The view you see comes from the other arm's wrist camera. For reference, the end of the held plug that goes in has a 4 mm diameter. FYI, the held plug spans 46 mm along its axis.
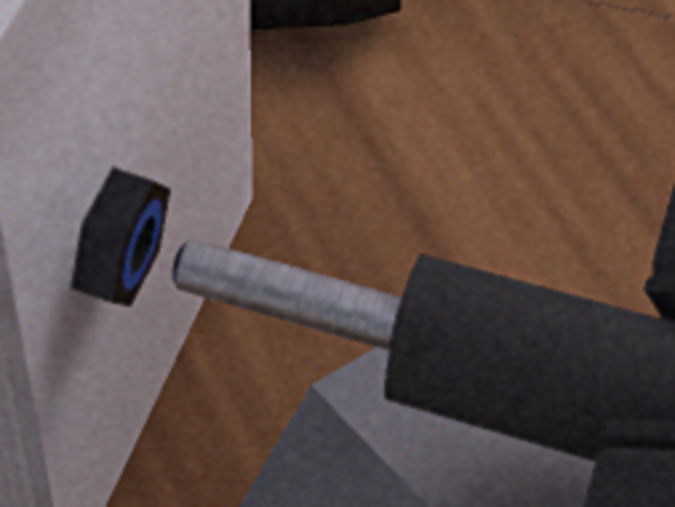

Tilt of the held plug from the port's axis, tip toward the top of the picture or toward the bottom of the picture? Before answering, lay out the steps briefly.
Tip at (178, 262)
30 mm back along its center line: (565, 371)
If it were straight, that would be at (560, 395)
The difference has a component of 24.4 px toward the top of the picture
At about 14.22 px/mm, that's 24.4 / 14.22 = 1.7 mm
Its tail end leans asin(1.7 / 30) = 3° that way, so its tip points toward the bottom of the picture
Final answer: Down
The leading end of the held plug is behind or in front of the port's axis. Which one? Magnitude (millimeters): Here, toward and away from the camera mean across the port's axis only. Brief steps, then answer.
Tip at (178, 262), port at (142, 244)
Gap along the axis ≈ 2.9 mm
Pushed straight in, it lands at (143, 250)
Its miss has a component of 3.1 px away from the viewer
Scale that way ≈ 3.42 px/mm
Offset = 3.1 / 3.42 = 0.9 mm
Final answer: Behind, 0.9 mm
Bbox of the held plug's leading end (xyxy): [171, 244, 185, 280]
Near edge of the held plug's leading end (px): (174, 260)
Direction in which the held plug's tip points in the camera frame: [-0.94, -0.20, 0.29]
